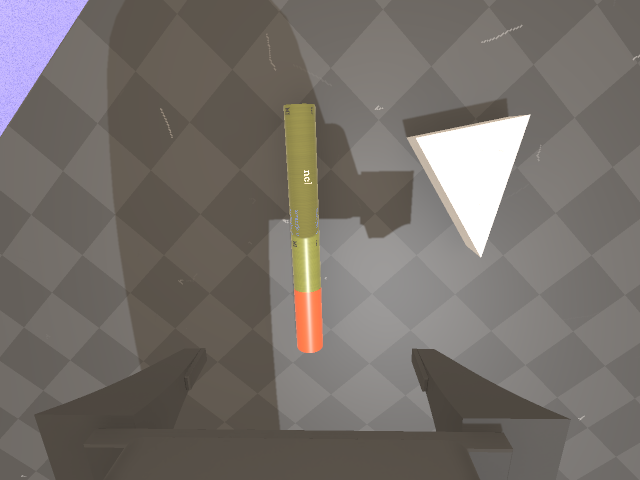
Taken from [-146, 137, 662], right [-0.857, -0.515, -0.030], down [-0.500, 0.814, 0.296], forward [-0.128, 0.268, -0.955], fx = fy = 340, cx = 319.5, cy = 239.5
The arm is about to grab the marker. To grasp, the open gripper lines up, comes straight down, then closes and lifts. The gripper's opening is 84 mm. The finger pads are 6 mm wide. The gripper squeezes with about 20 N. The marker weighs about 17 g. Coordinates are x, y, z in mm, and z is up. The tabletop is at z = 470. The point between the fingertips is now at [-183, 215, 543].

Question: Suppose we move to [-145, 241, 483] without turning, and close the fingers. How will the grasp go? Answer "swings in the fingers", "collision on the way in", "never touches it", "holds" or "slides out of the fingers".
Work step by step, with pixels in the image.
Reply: Open fingertips: [166, 293] and [309, 293]
Their height above the table: 13 mm
Way in: a finger hits the marker at [309, 299].
Answer: collision on the way in

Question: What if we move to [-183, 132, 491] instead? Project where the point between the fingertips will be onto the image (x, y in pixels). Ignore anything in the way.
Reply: [401, 165]

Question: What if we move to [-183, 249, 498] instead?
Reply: [282, 348]

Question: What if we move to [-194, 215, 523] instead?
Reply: [332, 338]

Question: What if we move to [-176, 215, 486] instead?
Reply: [304, 287]

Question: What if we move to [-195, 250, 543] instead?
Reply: [292, 424]

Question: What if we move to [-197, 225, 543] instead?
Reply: [326, 385]

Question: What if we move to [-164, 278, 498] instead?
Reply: [229, 369]

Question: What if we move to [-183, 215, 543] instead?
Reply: [309, 354]
